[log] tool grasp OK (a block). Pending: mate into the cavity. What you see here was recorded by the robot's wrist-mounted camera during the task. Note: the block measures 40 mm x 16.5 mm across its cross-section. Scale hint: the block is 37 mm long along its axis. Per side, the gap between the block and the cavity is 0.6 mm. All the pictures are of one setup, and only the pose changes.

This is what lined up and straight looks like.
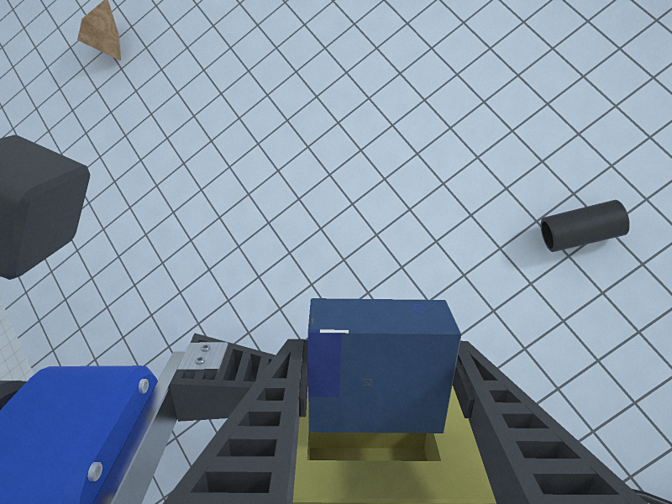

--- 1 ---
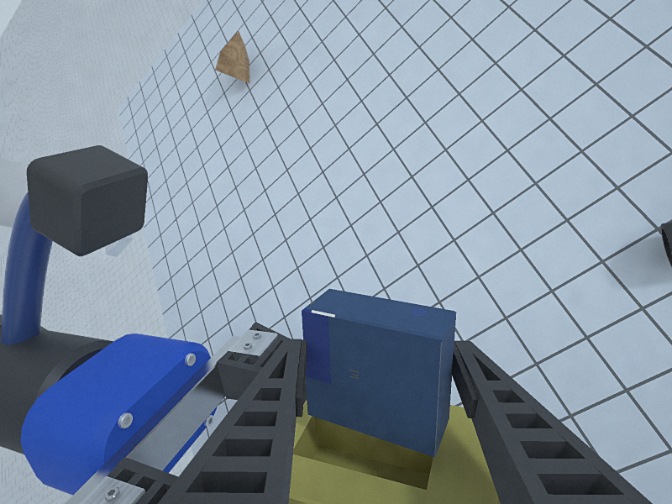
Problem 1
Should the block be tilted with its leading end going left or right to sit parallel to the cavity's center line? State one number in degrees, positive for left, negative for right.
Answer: -4
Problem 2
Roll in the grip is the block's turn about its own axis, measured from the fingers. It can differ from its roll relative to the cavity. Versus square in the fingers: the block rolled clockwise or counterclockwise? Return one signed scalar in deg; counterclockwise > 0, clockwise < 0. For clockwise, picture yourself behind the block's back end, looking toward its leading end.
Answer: -28
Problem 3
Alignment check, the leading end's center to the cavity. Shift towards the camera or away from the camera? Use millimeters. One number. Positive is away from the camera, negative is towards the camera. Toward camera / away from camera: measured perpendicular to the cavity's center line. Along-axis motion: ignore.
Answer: -4.0
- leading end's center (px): (377, 418)
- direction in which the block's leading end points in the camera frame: [0.03, 0.95, 0.32]

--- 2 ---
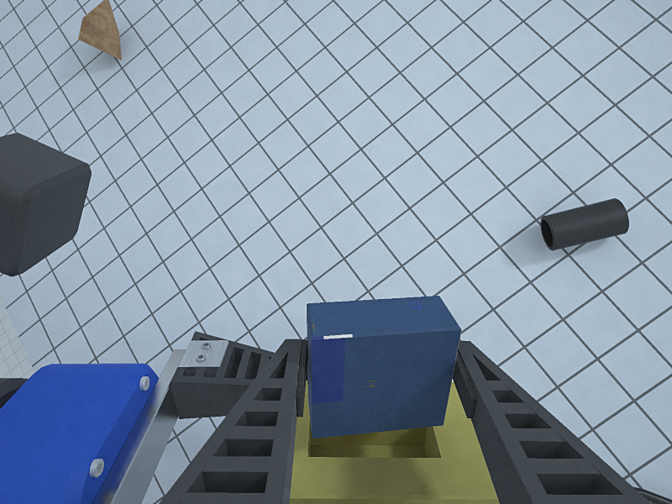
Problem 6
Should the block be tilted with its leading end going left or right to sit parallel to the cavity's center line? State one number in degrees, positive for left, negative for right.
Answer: 0
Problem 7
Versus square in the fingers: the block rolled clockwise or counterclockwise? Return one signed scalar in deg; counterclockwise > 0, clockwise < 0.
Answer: +7
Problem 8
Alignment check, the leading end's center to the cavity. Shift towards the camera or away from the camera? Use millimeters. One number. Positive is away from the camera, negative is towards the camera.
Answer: +0.4
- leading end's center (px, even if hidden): (373, 411)
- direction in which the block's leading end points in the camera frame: [-0.02, 0.89, 0.45]

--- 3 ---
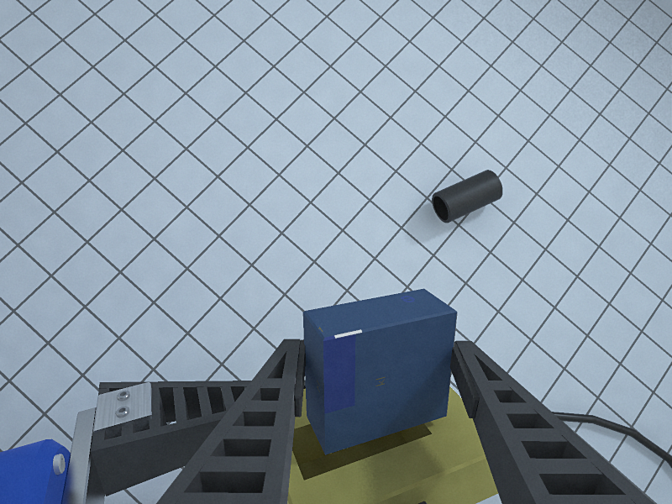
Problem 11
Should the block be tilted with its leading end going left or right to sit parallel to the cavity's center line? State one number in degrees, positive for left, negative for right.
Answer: +1
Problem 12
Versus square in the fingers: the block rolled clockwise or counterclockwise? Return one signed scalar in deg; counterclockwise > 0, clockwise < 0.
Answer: +21
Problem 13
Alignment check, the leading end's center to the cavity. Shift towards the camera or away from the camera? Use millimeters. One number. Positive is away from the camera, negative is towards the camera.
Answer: -3.8
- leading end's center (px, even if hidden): (376, 417)
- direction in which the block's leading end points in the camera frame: [0.01, 0.94, 0.33]

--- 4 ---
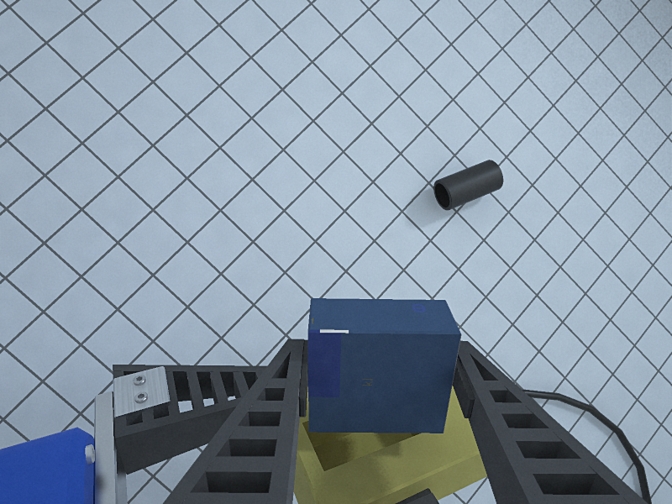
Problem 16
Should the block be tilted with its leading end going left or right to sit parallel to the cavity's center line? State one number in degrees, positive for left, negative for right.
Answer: +6
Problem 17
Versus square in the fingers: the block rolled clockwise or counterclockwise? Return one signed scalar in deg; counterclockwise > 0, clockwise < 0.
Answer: 0
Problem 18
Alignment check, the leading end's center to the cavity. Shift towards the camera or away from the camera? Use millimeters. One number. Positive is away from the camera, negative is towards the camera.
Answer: +2.3
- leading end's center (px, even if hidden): (373, 412)
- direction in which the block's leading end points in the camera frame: [-0.02, 0.90, 0.43]

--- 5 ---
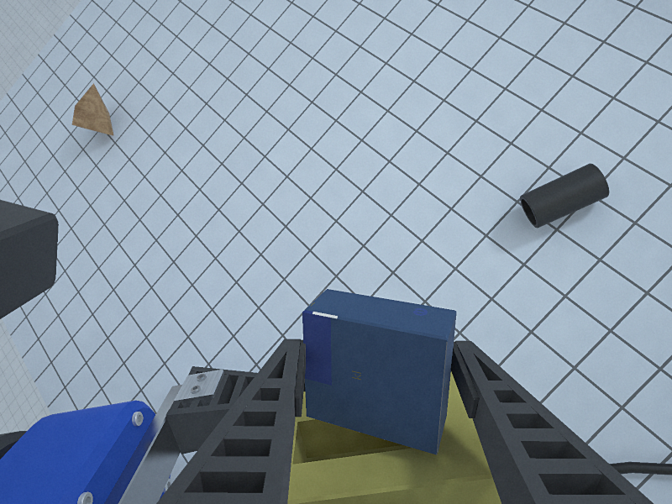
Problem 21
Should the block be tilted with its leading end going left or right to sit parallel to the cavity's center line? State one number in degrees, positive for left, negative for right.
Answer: -9
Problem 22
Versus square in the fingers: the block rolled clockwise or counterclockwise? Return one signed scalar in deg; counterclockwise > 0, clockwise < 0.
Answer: -23
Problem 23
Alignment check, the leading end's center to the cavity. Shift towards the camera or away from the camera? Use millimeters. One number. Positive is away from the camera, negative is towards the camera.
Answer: +1.3
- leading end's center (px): (376, 417)
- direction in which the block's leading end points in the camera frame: [0.01, 0.94, 0.33]

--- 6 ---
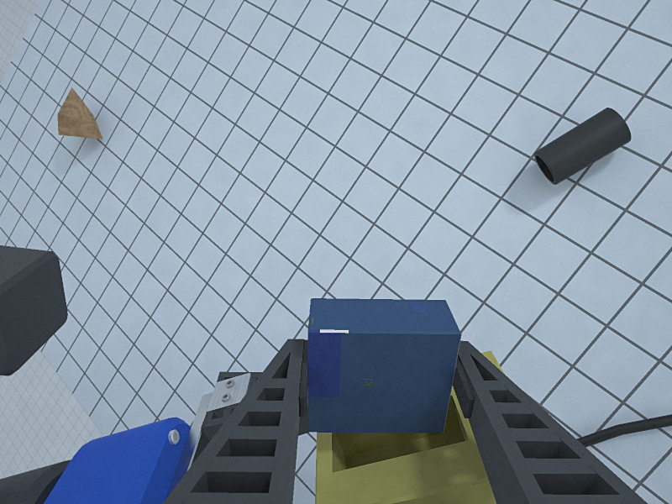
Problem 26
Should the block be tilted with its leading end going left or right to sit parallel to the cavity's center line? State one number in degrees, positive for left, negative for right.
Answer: -18
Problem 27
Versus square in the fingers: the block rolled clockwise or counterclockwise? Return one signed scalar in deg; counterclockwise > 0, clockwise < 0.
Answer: 0
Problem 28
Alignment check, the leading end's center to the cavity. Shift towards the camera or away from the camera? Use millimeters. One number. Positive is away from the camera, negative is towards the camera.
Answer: -4.2
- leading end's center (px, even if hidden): (373, 412)
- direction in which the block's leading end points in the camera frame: [-0.02, 0.90, 0.43]

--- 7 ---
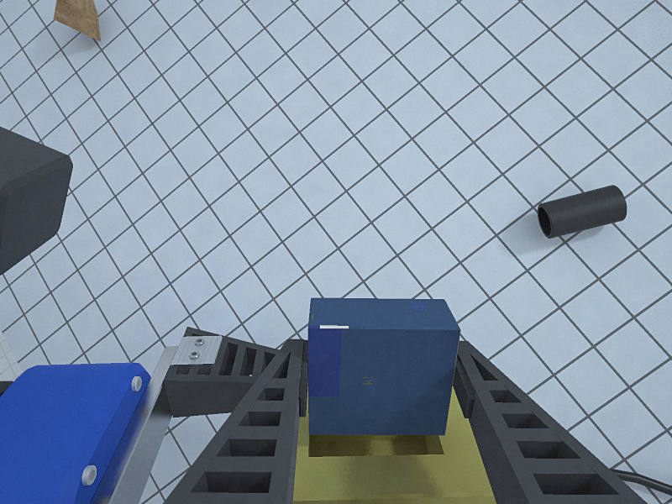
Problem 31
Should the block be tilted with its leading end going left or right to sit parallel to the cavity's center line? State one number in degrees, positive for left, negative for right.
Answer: +1
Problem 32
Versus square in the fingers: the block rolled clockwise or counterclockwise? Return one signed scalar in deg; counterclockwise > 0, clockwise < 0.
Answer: 0
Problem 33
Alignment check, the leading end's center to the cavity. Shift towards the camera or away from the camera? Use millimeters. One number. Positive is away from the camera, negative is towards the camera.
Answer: +0.5
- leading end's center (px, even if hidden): (374, 415)
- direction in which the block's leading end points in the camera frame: [-0.02, 0.93, 0.37]
